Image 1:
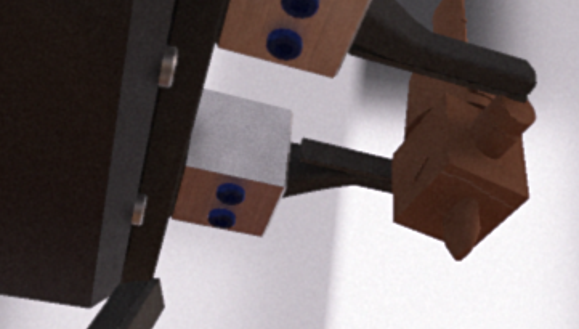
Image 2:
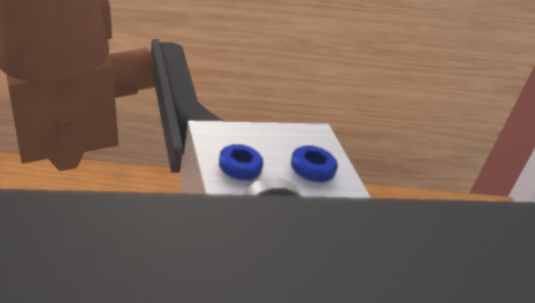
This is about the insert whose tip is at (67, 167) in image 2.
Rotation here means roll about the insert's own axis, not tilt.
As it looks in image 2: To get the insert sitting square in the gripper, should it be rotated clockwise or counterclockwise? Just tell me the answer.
clockwise
